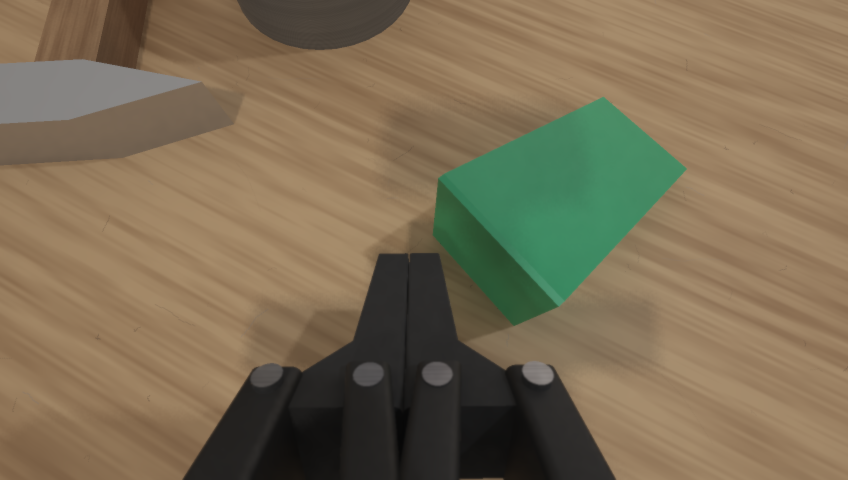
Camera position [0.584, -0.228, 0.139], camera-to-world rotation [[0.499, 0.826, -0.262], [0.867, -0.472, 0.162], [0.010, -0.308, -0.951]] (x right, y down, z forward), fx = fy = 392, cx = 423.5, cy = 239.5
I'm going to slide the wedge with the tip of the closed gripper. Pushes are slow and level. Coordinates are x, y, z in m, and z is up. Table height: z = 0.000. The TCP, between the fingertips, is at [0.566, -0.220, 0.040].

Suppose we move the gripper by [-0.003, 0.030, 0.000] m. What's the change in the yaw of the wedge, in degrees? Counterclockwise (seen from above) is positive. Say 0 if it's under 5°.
0

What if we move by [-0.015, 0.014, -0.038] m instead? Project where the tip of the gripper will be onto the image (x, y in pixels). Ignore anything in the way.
[424, 250]

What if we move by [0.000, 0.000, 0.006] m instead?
[409, 279]

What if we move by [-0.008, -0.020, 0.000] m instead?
[325, 296]

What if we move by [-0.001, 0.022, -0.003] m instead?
[478, 244]

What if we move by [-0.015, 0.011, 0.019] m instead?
[418, 185]
